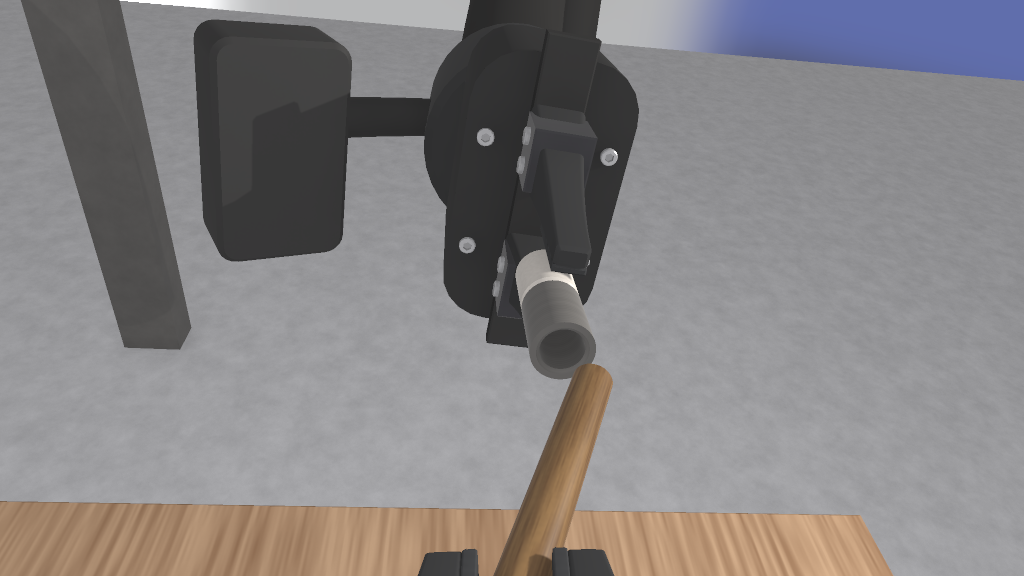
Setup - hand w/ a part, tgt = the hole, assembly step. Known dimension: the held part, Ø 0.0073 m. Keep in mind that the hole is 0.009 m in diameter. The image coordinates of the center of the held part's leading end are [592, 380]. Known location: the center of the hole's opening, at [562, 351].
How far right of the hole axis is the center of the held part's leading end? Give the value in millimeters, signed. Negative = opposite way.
3.8
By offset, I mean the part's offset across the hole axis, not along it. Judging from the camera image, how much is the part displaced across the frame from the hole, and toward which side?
3.8 mm toward the right
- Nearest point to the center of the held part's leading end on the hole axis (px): [571, 382]
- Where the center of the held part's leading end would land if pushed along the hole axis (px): [582, 349]
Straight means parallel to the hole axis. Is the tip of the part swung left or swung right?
It's swung right.
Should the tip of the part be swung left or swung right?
It should be swung left.
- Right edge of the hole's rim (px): [585, 345]
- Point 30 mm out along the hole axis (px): [590, 455]
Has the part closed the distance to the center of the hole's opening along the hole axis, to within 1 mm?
No
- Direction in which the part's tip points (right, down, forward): [0.30, -0.46, 0.84]
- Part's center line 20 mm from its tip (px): [566, 454]
